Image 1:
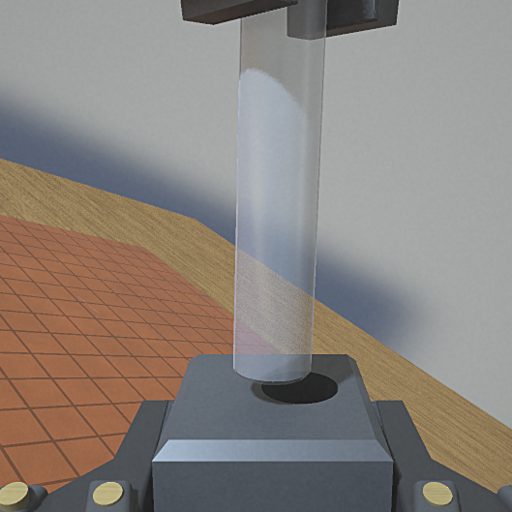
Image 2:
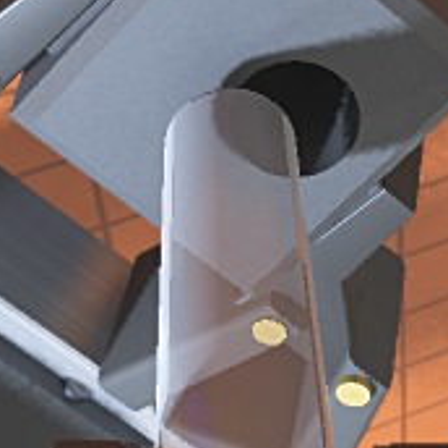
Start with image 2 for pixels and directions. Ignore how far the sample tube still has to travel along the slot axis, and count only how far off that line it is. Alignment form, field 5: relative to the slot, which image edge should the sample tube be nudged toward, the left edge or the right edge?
Right edge
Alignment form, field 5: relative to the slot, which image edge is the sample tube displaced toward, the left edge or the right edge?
Left edge
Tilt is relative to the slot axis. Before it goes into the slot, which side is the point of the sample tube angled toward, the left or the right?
It's angled toward the left.
